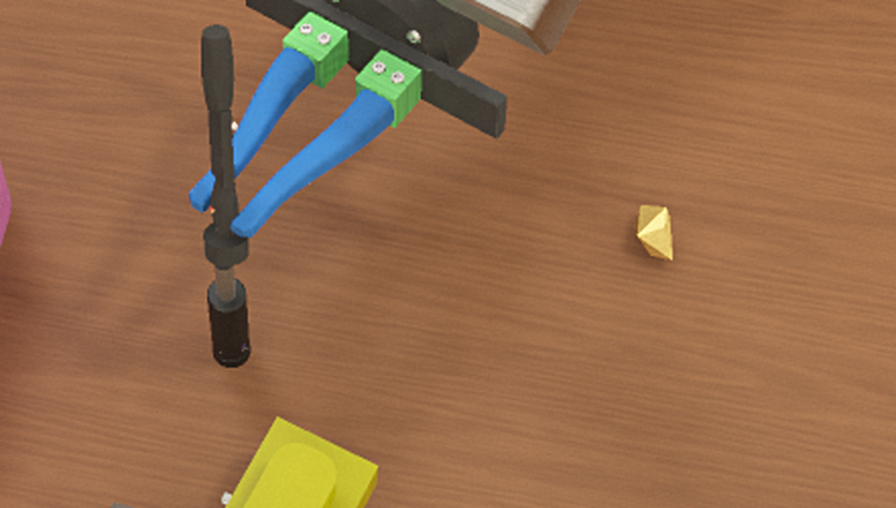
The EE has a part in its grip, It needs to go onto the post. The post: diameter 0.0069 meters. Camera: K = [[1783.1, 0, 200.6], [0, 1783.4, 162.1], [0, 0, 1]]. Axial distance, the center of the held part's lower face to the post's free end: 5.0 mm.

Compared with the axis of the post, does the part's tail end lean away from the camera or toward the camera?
Away
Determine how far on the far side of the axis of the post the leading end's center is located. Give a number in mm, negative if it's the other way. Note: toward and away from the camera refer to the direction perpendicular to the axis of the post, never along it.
0.7
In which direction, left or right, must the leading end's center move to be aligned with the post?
Left
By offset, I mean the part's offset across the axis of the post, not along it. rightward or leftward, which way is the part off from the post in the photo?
rightward
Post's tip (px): (223, 261)
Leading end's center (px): (226, 252)
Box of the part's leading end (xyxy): [204, 238, 249, 267]
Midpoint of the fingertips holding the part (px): (216, 218)
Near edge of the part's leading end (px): (228, 267)
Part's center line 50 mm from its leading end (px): (220, 135)
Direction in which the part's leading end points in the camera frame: [0.05, 0.80, 0.60]
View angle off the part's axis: 50°
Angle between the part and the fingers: 75°
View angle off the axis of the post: 28°
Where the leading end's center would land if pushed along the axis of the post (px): (227, 259)
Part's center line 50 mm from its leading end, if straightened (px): (220, 178)
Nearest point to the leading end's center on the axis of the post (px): (223, 254)
